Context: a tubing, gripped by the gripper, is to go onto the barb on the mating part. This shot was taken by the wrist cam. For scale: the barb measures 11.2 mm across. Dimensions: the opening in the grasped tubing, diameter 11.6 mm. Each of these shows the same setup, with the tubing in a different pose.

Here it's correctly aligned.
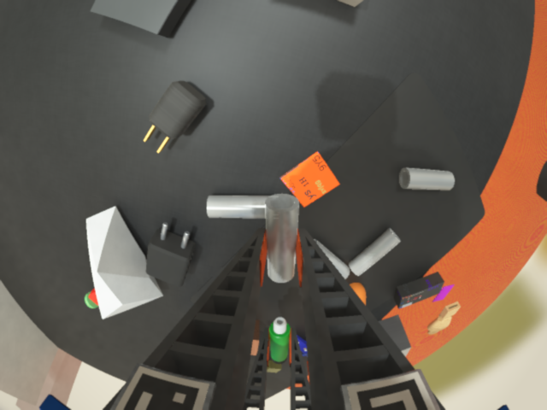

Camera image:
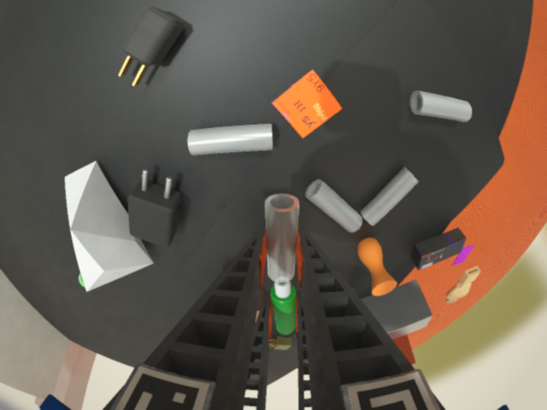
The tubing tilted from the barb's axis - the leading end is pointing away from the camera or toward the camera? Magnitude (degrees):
Toward, 5°

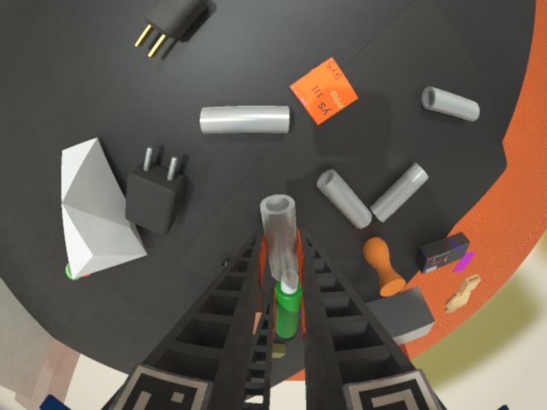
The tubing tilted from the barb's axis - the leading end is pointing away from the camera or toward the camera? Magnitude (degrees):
Away, 1°

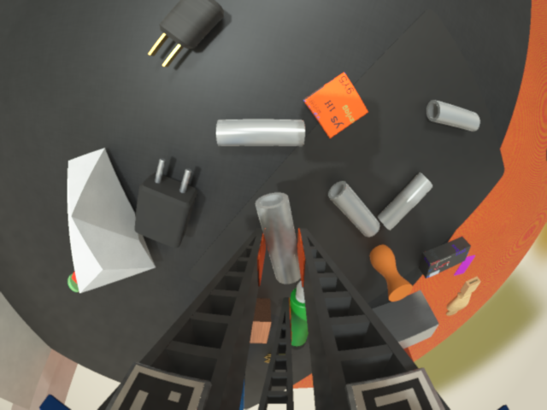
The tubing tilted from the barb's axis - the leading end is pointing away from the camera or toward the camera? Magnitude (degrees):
Toward, 3°

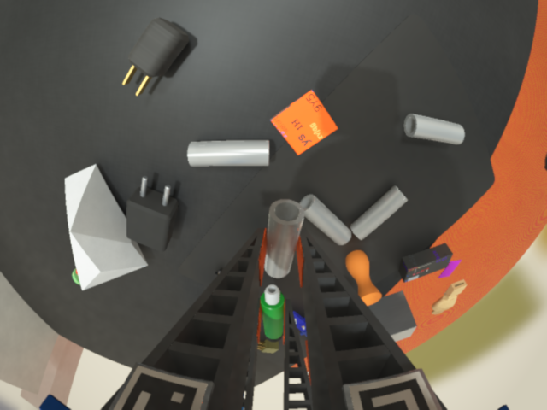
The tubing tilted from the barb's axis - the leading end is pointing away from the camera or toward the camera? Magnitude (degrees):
Away, 8°
